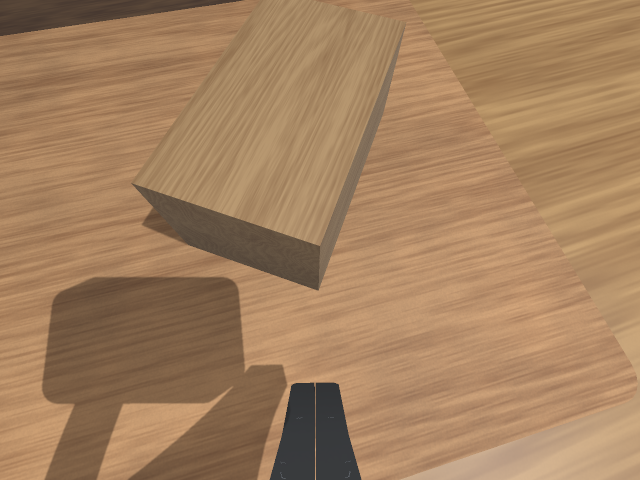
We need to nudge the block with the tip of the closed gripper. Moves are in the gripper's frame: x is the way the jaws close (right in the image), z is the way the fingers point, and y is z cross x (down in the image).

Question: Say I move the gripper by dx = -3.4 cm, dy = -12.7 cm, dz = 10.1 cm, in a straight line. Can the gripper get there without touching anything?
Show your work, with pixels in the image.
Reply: Path of the gripper's tip: [315, 392] to [241, 12]
Height above the table: 4.4 cm to 4.4 cm
After 4.0 cm, a finger hits the block at [307, 246].
Answer: No.

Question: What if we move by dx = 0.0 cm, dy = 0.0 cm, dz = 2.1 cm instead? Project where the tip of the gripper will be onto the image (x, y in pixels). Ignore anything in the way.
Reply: [314, 347]

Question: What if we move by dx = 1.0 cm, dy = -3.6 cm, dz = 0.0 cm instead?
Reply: [356, 265]

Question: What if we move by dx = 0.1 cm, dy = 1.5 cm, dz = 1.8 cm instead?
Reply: [319, 393]
